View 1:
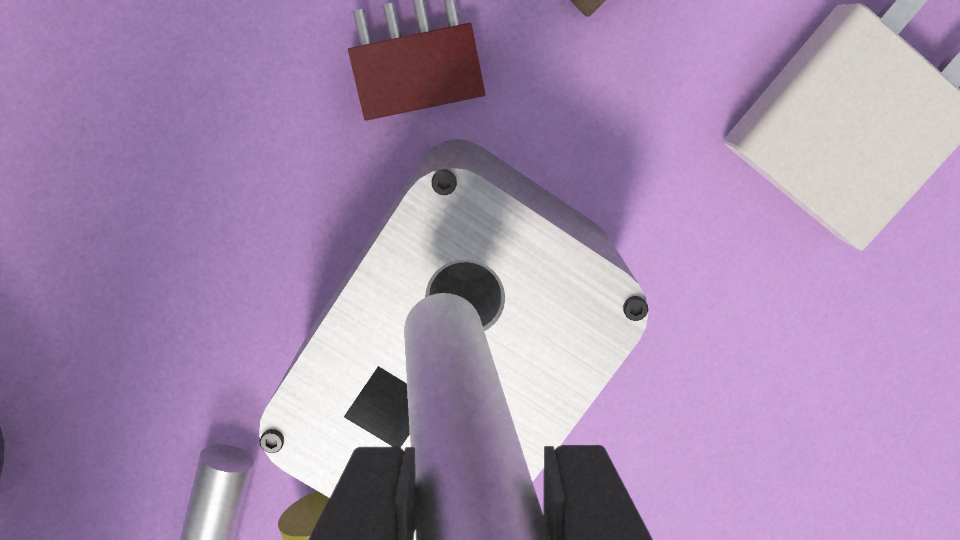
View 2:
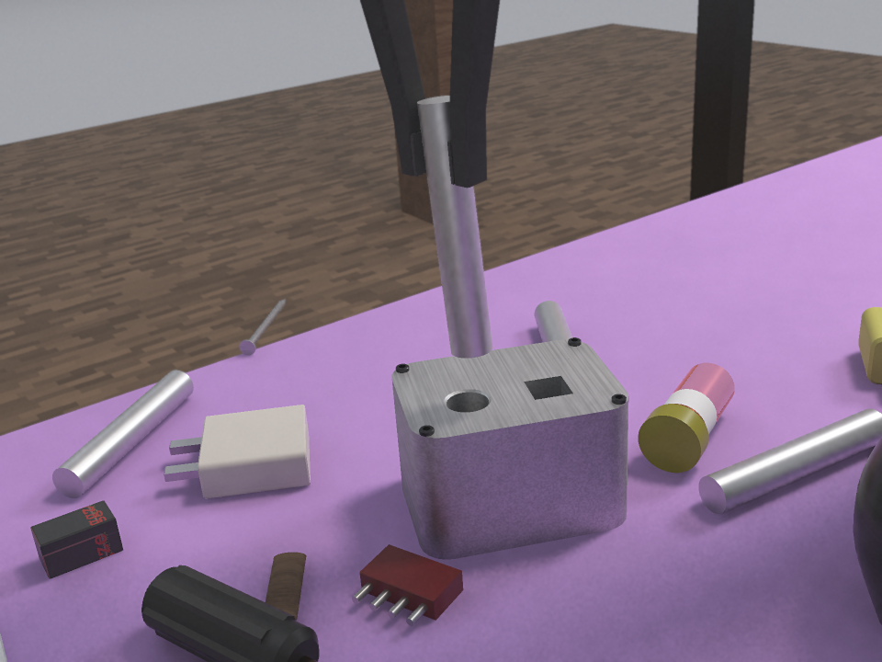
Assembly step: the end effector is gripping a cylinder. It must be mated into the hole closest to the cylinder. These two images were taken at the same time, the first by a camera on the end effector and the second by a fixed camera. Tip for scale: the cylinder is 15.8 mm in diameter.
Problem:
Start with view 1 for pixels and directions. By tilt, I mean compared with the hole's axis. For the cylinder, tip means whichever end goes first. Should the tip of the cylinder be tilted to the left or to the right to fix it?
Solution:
The tip should be tilted to the right.

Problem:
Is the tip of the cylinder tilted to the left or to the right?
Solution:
The tip is tilted to the left.

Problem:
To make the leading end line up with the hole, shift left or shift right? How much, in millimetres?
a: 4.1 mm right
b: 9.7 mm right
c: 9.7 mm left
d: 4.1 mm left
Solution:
a

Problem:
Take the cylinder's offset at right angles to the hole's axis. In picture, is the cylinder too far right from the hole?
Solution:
No
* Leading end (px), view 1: (443, 330)
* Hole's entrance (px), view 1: (465, 298)
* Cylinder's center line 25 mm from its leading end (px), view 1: (451, 377)
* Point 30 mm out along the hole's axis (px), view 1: (462, 342)
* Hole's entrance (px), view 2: (467, 400)
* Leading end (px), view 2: (471, 349)
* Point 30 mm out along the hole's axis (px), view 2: (463, 330)
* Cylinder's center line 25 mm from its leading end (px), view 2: (463, 286)
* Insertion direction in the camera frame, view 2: [0.06, 0.90, 0.43]
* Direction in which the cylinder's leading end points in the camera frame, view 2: [0.13, 0.93, 0.36]
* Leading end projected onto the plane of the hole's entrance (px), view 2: (475, 403)
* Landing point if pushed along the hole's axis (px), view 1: (446, 297)

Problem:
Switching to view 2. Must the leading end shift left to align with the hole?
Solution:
Yes

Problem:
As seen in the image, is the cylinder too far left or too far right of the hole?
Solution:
Too far right
